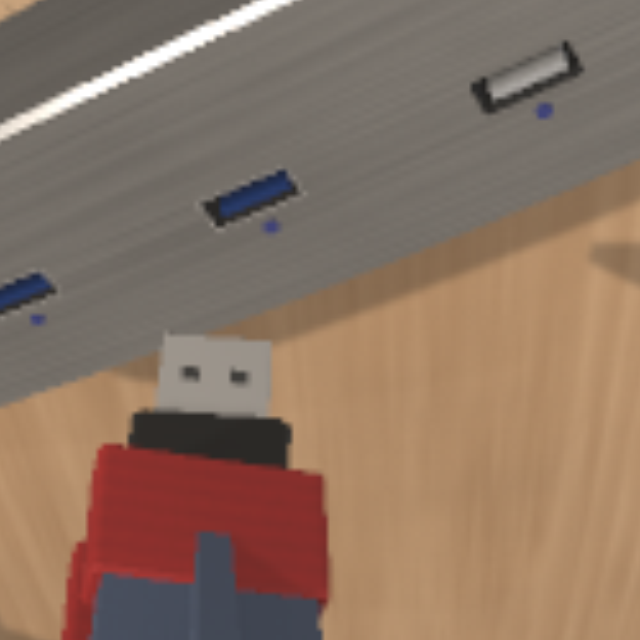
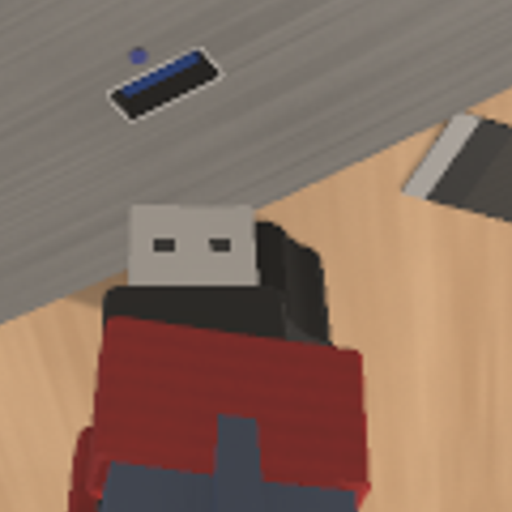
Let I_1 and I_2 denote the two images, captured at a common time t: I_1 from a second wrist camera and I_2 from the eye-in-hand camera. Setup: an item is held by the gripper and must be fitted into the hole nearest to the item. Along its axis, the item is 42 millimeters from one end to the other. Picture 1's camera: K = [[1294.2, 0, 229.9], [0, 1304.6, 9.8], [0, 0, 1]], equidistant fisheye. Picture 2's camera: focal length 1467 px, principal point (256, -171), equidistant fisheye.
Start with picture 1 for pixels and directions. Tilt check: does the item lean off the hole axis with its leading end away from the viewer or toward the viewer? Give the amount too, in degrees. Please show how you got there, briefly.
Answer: Leading end at (217, 349)
10 mm back along its center line: (211, 419)
If it were straight, that would be at (211, 419)
The difference has a component of 0.0 px toward the viewer
At about 5.78 px/mm, that's 0.0 / 5.78 = 0.0 mm
Its back end leans asin(0.0 / 10) = 0° that way
Answer: 0°
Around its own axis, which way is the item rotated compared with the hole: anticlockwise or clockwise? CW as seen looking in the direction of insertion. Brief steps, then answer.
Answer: Across its leading end, its midline runs from (163, 345) to (271, 352)
Matched to the hole, that would run from (172, 365) to (264, 332)
So it's rolled about 34° clockwise
Answer: Clockwise
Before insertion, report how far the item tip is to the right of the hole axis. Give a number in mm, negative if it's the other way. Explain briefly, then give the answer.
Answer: Leading end at (217, 349), hole at (250, 198)
Gap along the axis ≈ 23.1 mm
Pushed straight in, it lands at (228, 208)
Its miss has a component of 20.9 px to the left
Scale that way ≈ 8.07 px/mm
Offset = 20.9 / 8.07 = 2.6 mm
Answer: -2.6
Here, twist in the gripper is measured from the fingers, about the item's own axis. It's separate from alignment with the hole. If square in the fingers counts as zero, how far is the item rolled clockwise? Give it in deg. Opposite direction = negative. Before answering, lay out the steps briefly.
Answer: Across its leading end, its midline runs from (163, 345) to (271, 352)
Square in the fingers, that would run from (164, 339) to (270, 359)
So it's rolled about 10° anticlockwise
Answer: -10
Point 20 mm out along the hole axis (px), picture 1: (243, 318)
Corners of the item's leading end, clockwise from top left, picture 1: (163, 332), (272, 339), (270, 366), (163, 358)
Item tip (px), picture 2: (191, 220)
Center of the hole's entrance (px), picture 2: (164, 84)
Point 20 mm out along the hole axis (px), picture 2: (164, 211)
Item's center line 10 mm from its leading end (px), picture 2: (192, 294)
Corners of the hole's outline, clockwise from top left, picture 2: (107, 94), (199, 47), (222, 75), (131, 120)
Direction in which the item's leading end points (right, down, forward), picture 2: [-0.05, -0.50, 0.86]
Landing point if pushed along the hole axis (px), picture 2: (187, 72)
